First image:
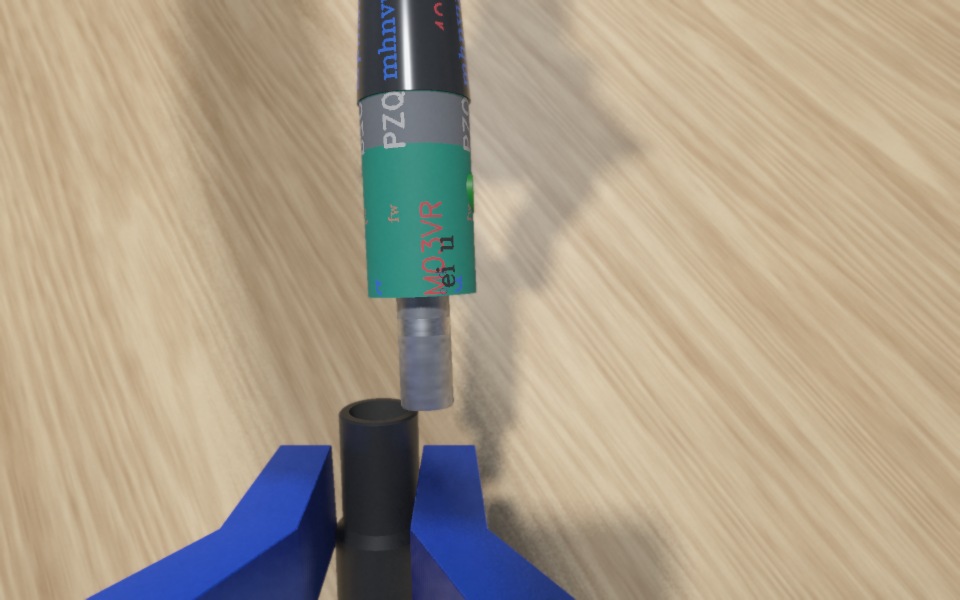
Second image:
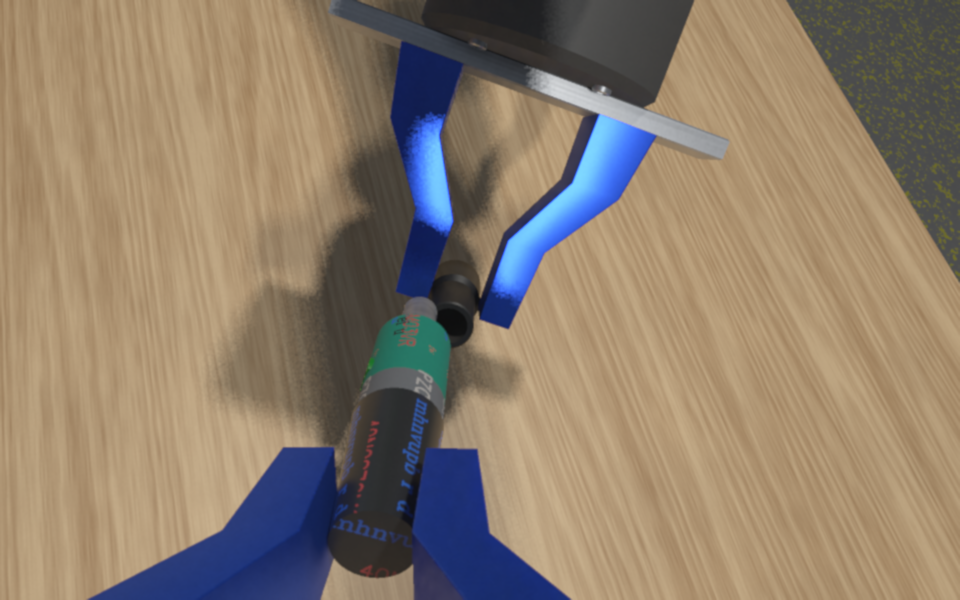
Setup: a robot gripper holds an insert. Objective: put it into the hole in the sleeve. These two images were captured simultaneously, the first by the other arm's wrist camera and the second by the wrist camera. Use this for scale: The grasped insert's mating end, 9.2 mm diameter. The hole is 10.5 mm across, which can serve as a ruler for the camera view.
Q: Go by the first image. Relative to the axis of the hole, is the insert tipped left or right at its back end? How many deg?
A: 1 degree left
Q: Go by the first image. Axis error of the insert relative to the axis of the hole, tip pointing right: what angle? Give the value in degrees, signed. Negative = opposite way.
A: 1
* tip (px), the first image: (427, 405)
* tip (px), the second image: (420, 311)
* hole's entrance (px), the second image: (448, 325)
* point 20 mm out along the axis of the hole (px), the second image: (444, 353)
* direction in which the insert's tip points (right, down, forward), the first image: [0.04, 1.00, 0.05]
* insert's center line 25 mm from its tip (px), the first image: (421, 262)
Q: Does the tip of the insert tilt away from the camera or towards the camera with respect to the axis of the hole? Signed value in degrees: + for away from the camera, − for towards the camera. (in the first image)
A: -8
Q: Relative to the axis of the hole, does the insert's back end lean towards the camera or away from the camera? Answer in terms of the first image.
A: away
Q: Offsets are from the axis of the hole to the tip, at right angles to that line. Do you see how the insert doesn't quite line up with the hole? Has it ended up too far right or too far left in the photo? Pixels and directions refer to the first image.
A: It's ended up too far right.
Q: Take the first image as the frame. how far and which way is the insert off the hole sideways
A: 9 mm right
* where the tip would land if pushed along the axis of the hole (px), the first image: (427, 413)
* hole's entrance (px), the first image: (378, 409)
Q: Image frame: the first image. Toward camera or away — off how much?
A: 3 mm toward the camera.
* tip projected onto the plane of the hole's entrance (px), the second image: (420, 309)
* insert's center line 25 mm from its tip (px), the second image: (410, 358)
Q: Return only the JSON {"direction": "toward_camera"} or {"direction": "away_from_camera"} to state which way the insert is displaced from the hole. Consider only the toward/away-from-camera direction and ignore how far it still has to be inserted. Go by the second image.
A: {"direction": "toward_camera"}
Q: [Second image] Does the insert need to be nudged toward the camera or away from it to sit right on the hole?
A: Away from it
